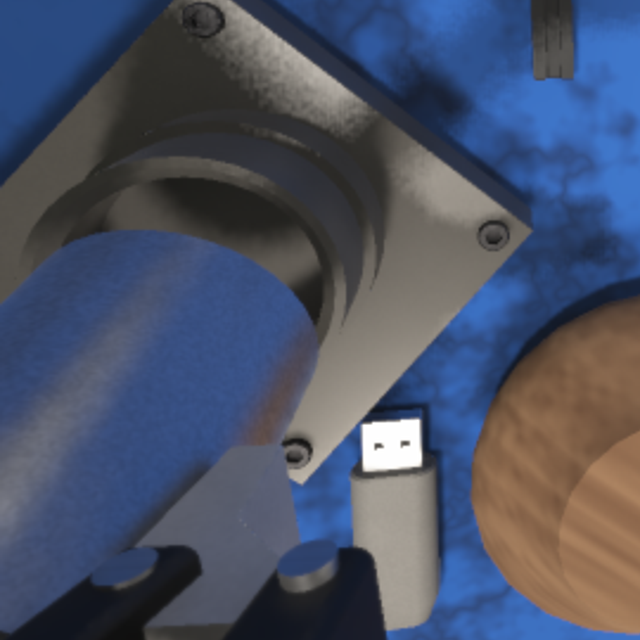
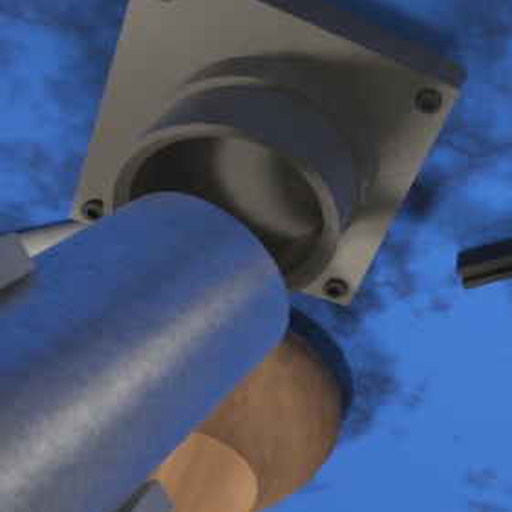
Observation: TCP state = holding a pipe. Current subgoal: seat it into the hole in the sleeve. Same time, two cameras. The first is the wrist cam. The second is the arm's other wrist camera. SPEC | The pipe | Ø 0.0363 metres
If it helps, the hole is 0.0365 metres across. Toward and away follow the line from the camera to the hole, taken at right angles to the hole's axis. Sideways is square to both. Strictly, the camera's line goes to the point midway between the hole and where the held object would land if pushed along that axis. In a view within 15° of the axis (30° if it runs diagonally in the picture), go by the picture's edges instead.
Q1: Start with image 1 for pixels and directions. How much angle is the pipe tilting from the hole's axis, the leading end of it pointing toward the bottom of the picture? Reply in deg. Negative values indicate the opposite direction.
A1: -17
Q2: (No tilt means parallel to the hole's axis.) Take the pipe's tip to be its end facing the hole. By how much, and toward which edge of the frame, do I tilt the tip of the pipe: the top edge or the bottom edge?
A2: 17° toward the bottom edge
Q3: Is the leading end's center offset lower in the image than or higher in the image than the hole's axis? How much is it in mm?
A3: 0.5 mm lower
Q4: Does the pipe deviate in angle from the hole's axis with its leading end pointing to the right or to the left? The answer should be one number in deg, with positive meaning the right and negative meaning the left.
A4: 10
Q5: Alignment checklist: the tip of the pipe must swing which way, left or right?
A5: left
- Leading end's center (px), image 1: (178, 335)
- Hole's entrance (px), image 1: (189, 295)
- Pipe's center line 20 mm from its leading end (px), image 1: (96, 452)
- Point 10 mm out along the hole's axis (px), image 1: (164, 321)
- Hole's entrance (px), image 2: (225, 221)
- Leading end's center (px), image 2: (200, 280)
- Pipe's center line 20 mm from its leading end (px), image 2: (101, 356)
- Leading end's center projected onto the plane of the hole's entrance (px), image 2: (230, 233)
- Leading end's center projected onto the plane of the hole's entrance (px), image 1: (212, 296)
